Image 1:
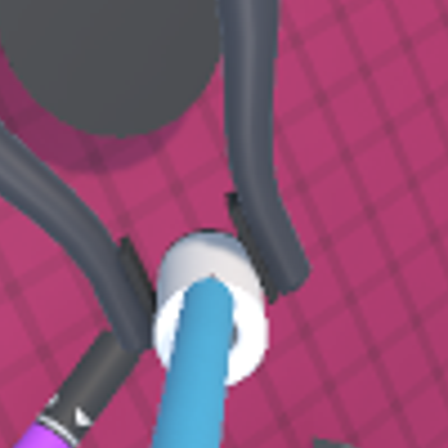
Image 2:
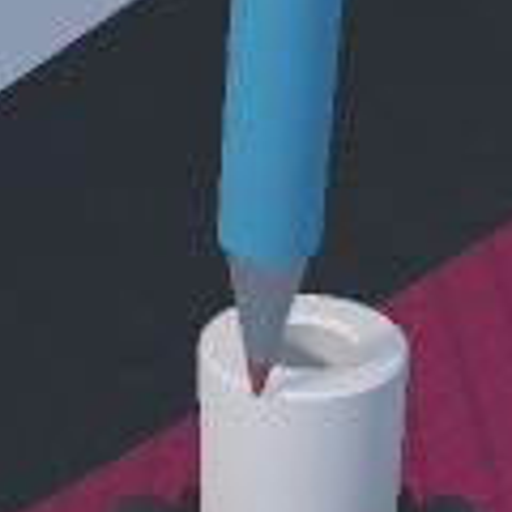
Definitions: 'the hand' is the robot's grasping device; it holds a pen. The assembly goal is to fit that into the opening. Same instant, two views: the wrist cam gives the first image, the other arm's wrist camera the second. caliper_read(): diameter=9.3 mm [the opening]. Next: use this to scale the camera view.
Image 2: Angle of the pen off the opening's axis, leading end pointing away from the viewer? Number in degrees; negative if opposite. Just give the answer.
+2.0
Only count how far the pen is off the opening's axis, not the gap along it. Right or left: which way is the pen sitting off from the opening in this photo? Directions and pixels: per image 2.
left
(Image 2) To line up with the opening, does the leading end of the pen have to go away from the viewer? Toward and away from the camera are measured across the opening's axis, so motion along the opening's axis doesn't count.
Yes
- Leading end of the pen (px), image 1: (212, 276)
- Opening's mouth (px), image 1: (210, 336)
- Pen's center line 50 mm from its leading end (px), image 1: (196, 376)
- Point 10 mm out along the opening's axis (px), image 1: (211, 356)
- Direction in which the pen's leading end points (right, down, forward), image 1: [0.14, -0.18, 0.97]
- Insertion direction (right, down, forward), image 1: [0.09, -0.19, 0.98]
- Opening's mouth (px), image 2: (304, 340)
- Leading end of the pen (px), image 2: (256, 394)
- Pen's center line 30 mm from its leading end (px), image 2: (281, 76)
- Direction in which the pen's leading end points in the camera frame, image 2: [-0.06, 0.92, 0.38]
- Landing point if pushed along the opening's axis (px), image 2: (256, 395)
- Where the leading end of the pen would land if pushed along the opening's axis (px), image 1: (212, 276)
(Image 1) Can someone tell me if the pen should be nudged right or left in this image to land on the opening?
It should be nudged left.
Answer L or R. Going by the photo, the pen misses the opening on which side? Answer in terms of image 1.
R
